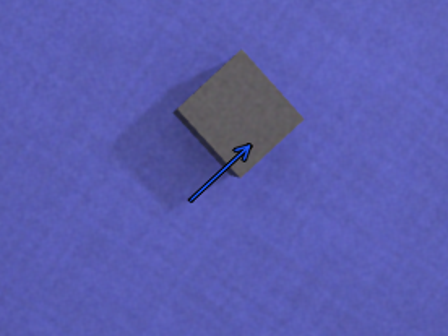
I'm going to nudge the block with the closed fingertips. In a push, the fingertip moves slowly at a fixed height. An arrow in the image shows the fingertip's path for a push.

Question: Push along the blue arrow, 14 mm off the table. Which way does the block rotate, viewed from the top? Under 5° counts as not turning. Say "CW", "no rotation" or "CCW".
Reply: CCW
